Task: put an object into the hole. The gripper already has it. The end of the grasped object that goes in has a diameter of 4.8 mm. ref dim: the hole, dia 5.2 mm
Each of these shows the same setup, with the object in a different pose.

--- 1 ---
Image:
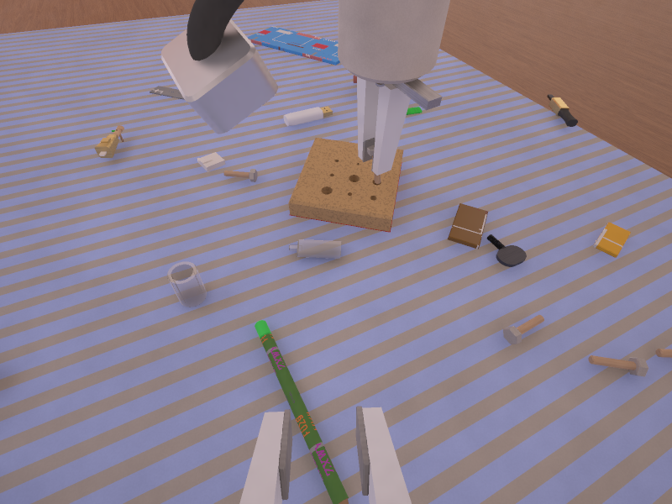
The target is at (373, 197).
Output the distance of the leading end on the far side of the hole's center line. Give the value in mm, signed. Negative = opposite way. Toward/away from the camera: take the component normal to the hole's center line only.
+5.5
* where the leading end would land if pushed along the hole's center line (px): (376, 193)
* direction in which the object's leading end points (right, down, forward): [0.15, 0.80, 0.58]

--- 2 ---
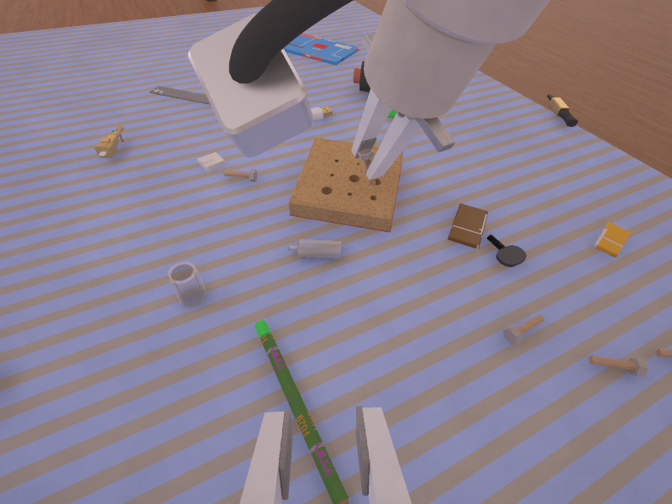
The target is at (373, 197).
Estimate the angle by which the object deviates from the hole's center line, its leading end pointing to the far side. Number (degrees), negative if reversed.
-12
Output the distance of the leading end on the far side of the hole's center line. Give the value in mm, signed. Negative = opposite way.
+8.7
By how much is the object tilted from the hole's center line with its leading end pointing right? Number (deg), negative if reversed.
+17
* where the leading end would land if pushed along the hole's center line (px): (372, 189)
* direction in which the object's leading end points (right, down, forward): [0.26, 0.75, 0.61]

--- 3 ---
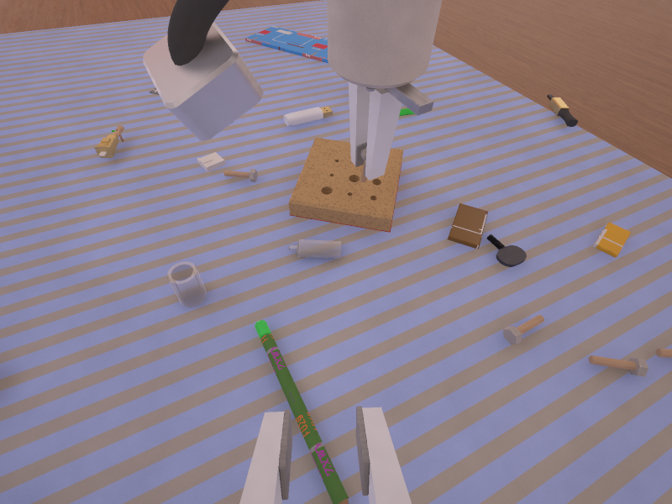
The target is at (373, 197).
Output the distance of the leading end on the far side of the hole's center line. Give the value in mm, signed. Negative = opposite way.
+5.3
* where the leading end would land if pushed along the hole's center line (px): (362, 192)
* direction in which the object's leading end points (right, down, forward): [-0.10, 0.58, 0.81]

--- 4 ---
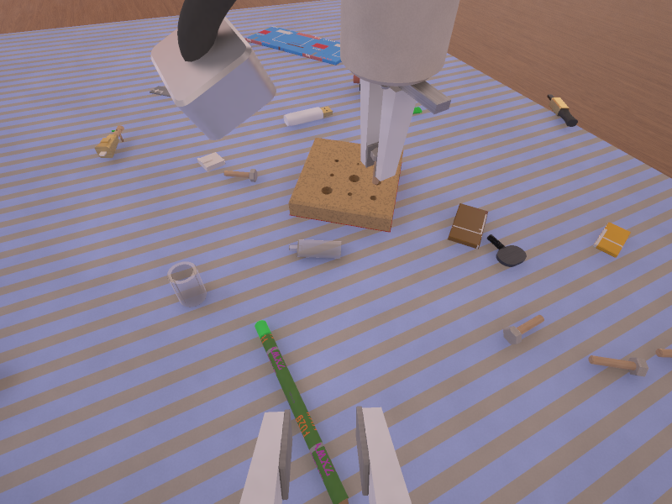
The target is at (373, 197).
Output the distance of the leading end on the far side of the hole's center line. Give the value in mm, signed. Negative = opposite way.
0.0
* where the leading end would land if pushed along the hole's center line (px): (373, 197)
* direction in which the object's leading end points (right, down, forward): [-0.01, 0.60, 0.80]

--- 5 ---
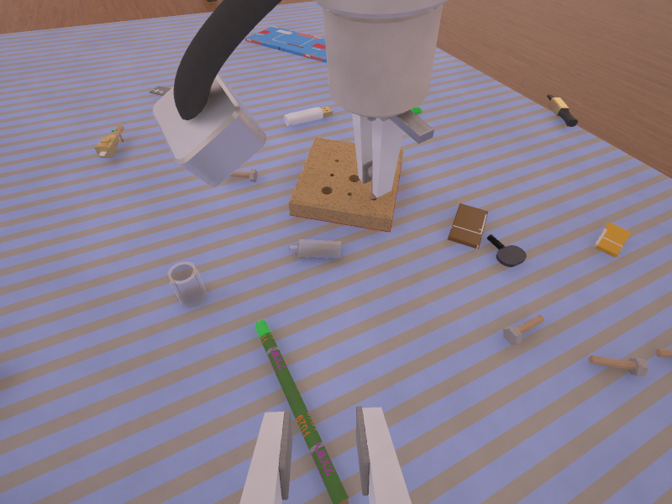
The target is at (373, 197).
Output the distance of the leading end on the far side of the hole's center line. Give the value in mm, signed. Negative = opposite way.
-1.1
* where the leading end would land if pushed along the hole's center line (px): (372, 198)
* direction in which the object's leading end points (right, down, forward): [0.00, 0.60, 0.80]

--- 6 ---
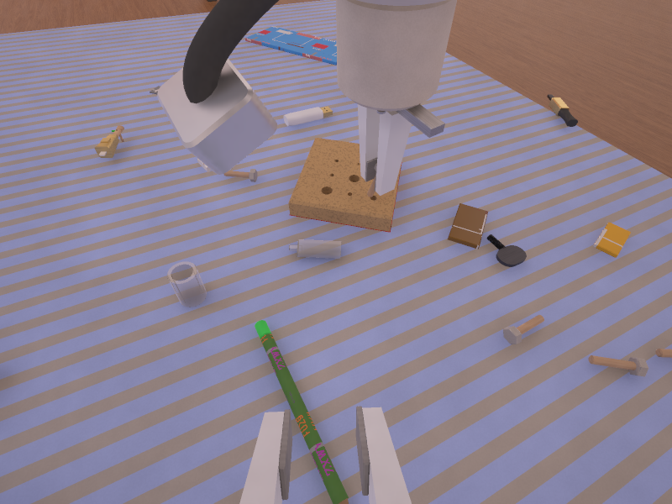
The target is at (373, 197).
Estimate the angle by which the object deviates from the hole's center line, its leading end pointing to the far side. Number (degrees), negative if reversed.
-6
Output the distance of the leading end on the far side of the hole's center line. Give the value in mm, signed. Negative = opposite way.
-2.7
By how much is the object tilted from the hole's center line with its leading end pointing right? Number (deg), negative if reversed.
-15
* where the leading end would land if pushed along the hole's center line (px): (369, 199)
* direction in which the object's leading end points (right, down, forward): [-0.28, 0.63, 0.73]

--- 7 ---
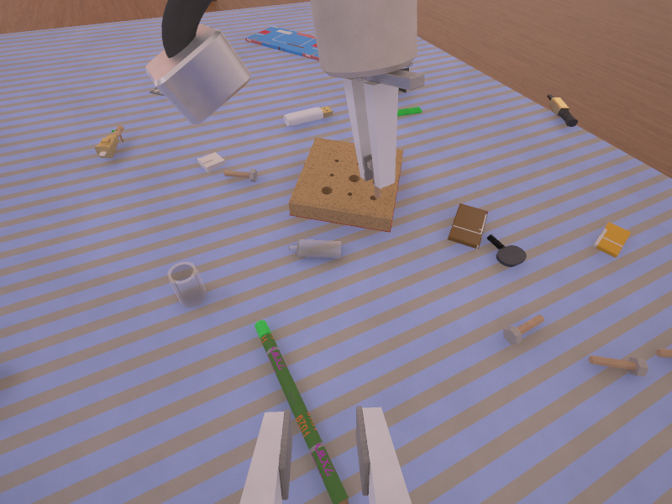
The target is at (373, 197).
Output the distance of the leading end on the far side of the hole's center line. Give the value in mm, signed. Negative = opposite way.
-9.6
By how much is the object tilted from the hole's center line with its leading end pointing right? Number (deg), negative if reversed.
+11
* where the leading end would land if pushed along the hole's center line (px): (376, 207)
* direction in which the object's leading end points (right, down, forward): [0.14, 0.78, 0.60]

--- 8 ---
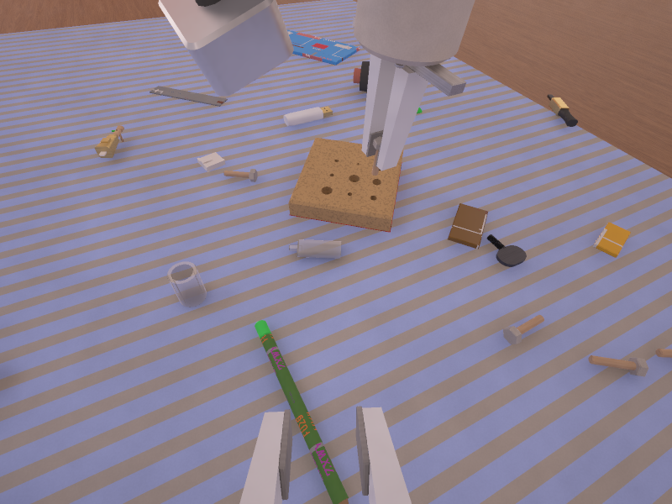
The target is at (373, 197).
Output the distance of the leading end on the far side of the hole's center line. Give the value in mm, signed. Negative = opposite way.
+0.5
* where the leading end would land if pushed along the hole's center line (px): (371, 197)
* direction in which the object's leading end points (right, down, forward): [-0.10, 0.63, 0.77]
